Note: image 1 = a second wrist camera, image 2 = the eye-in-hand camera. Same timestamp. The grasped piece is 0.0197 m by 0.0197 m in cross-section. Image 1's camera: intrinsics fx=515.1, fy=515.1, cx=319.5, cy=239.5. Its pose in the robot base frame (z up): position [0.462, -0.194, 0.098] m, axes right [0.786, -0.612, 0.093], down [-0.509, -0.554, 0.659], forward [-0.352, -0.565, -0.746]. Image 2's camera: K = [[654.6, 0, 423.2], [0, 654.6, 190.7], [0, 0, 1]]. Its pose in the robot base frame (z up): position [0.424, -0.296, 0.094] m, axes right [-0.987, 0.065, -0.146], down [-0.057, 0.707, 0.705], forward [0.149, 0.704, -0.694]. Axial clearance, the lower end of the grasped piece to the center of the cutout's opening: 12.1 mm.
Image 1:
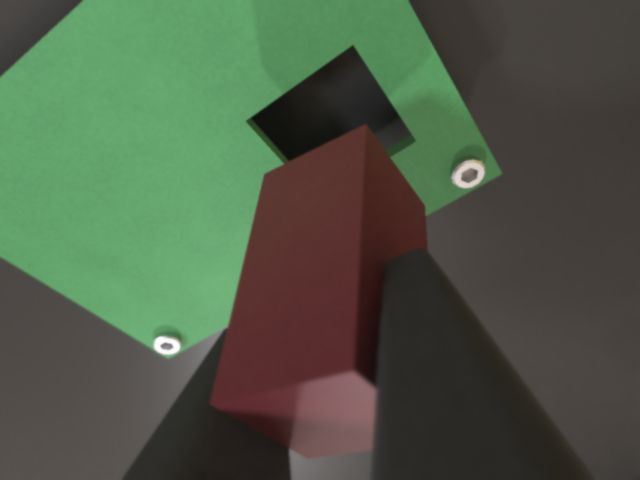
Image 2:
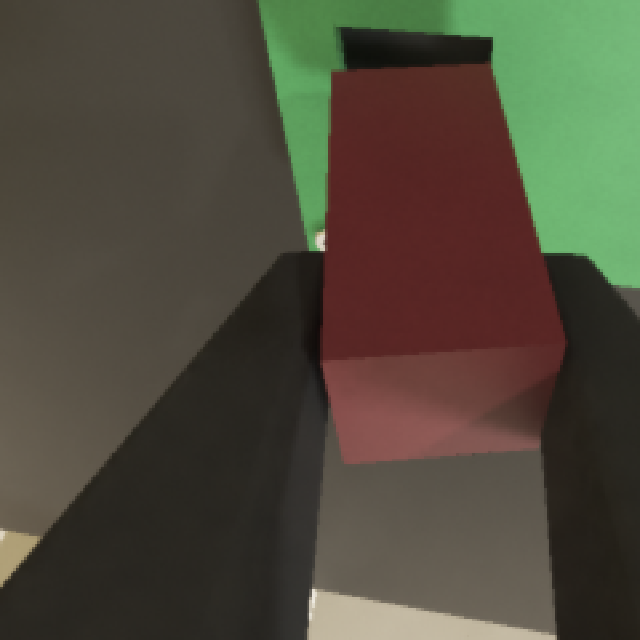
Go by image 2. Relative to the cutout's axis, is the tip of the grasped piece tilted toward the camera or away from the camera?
away

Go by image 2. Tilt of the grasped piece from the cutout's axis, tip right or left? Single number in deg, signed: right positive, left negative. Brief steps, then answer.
Tip at [412, 129]
30 mm back along its center line: [433, 318]
If it were straight, that would be at [366, 318]
The difference has a component of 64.6 px right
At about 9.88 px/mm, that's 64.6 / 9.88 = 6.5 mm
Its rear end leans asin(6.5 / 30) = 13° that way, so its tip points left
So: -13

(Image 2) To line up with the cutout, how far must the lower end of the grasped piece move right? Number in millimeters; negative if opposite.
-0.9

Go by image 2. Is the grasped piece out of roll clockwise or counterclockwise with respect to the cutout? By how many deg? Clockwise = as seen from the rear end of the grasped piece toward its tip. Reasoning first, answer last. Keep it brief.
Across its tip, its midline runs from [338, 133] to [486, 125]
Matched to the cutout, that would run from [338, 133] to [486, 125]
So it's rolled about 0°
So: 0°

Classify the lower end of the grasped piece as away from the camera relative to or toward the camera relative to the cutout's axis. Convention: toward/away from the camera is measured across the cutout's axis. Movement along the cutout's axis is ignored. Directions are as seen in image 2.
toward

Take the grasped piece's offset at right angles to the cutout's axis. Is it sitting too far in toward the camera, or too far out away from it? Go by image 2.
Too far in toward the camera

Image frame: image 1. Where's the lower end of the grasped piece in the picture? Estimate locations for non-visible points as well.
[345, 189]

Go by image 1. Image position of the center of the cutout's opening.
[333, 131]

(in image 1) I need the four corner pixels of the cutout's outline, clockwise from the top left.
[245, 121], [353, 44], [416, 141], [318, 201]

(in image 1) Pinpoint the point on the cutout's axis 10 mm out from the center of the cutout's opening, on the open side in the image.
[340, 161]

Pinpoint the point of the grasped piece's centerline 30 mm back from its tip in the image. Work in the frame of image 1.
[332, 348]

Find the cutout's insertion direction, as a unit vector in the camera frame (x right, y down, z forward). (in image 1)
[-0.09, -0.66, 0.75]

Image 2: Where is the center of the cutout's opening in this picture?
[414, 96]

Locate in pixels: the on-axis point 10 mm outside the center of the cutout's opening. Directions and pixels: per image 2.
[403, 140]

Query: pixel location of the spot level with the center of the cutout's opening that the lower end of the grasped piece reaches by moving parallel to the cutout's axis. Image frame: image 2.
[425, 76]

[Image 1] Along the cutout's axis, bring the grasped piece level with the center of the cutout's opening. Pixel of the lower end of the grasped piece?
[337, 151]

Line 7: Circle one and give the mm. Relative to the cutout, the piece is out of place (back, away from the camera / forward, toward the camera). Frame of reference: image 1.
Back, away from the camera, 4.3 mm
